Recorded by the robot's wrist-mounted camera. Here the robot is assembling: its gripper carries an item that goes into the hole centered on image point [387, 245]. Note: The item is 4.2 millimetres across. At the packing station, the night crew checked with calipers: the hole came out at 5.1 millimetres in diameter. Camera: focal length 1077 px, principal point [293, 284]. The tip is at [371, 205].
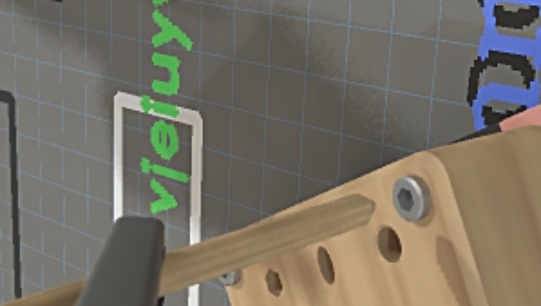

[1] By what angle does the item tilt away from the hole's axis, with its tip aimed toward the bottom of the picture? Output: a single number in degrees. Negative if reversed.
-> -2
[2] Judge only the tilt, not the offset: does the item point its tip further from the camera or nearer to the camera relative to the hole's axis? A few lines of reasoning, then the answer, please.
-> If it were straight, the item would be seen about 52° from end-on
It's seen about 43° from end-on
Its rear end leans 52 - 43 = 9° nearer to the camera, so its tip points further from the camera
Final answer: Further
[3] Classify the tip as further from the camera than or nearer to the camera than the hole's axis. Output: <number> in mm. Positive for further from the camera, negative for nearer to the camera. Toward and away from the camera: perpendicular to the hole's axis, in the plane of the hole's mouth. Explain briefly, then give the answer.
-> Tip at [371, 205], hole at [387, 245]
Gap along the axis ≈ 8.5 mm
Pushed straight in, it lands at [421, 192]
Its miss has a component of 47.4 px nearer to the camera
Scale that way ≈ 4.81 px/mm
Offset = 47.4 / 4.81 = 9.9 mm
Final answer: -9.9
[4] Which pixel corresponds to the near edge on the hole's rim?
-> [398, 242]
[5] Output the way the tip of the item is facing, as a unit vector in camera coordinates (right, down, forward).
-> [0.70, -0.26, 0.67]
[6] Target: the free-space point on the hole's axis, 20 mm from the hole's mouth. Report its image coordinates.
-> [268, 281]
